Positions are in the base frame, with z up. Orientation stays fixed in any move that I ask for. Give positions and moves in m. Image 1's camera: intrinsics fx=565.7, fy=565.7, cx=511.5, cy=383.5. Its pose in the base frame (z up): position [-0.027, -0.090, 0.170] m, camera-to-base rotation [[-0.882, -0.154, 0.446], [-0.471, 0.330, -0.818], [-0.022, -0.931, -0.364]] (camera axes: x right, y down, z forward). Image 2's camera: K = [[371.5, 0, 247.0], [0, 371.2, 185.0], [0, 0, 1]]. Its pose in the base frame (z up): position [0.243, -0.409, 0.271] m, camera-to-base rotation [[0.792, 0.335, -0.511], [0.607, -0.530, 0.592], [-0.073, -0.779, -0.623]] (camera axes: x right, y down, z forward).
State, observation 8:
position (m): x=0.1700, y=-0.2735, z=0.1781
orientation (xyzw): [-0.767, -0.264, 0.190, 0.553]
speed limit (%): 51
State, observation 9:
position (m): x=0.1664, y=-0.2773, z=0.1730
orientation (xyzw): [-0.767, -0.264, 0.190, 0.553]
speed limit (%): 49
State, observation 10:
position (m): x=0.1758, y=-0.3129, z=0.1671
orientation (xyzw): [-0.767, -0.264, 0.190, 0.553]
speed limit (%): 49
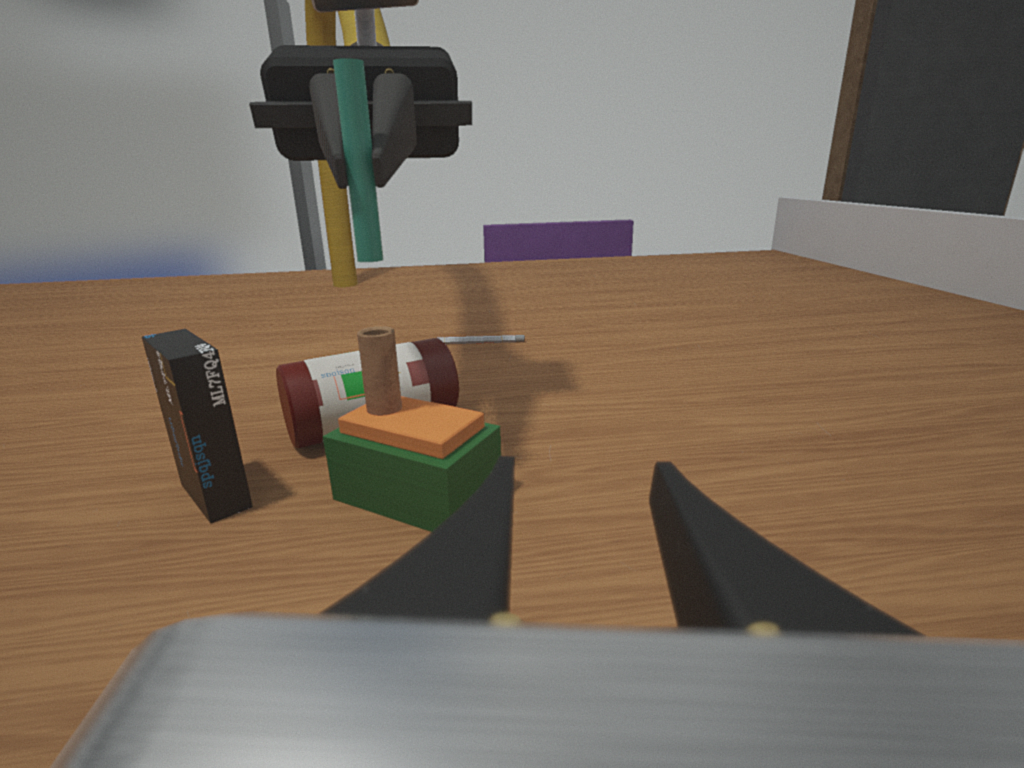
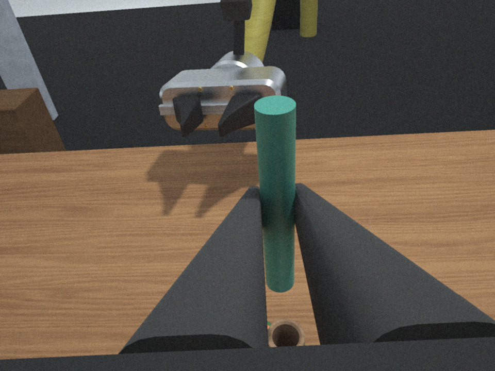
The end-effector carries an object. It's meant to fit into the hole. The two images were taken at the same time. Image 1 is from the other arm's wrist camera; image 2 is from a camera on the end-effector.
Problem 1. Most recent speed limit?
49%
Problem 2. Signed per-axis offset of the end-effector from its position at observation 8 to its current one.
x=0.0058, y=-0.0394, z=-0.0110
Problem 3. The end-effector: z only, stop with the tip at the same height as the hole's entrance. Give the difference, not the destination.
x=0.0000, y=0.0000, z=-0.0399
